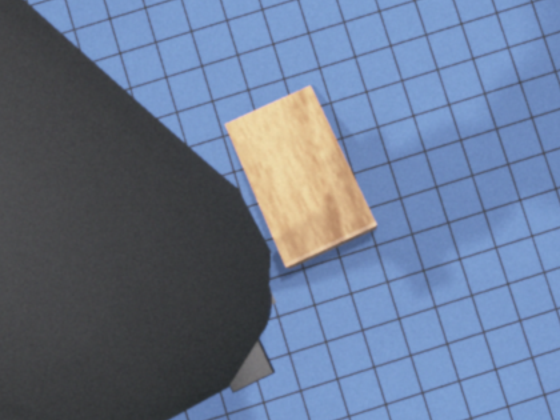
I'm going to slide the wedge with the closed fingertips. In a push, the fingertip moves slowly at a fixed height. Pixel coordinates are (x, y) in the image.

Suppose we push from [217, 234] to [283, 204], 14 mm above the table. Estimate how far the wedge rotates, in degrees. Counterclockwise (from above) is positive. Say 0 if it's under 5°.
0
